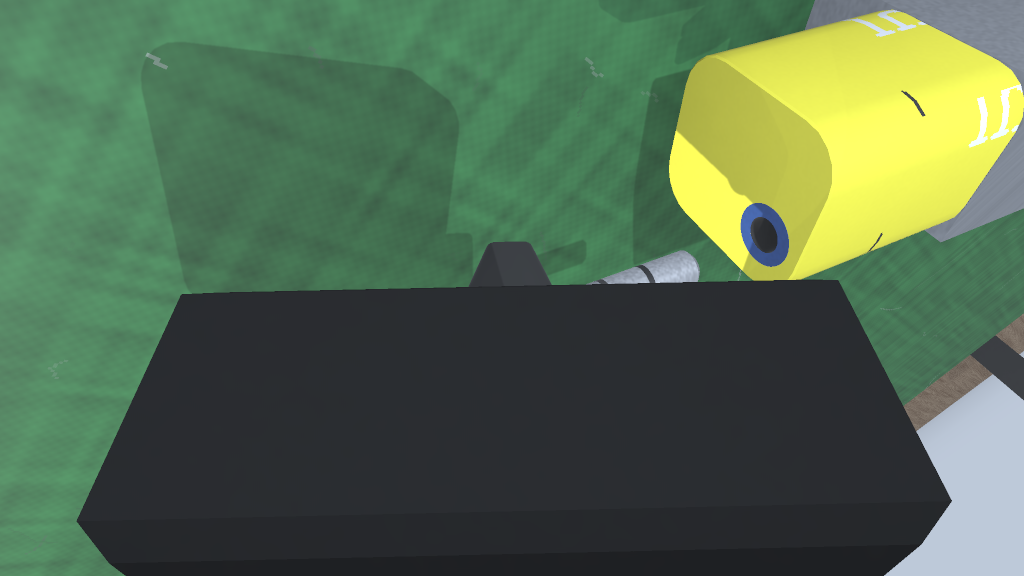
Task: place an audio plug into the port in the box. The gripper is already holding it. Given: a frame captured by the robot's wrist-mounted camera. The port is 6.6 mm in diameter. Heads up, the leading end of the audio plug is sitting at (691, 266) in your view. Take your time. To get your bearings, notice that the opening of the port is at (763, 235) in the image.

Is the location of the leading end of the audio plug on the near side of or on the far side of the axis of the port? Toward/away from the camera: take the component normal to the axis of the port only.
far side
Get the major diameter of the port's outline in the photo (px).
38 px
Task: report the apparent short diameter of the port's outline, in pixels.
25 px
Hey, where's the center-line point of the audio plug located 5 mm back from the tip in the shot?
(666, 275)
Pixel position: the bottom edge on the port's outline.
(770, 252)
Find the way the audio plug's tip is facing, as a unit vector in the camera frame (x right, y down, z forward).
[0.91, -0.32, 0.28]
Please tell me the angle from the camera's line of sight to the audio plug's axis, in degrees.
58 deg
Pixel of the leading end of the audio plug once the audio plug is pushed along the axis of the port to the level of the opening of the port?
(761, 240)
